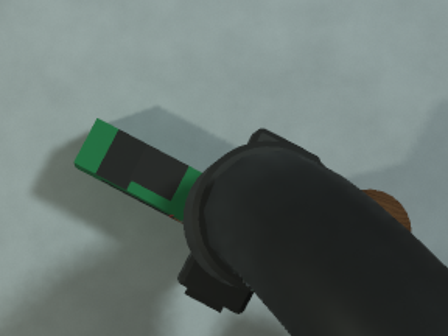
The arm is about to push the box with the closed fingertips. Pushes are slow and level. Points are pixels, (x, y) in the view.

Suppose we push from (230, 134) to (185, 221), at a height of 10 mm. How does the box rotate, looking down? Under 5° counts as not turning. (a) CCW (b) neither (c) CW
c
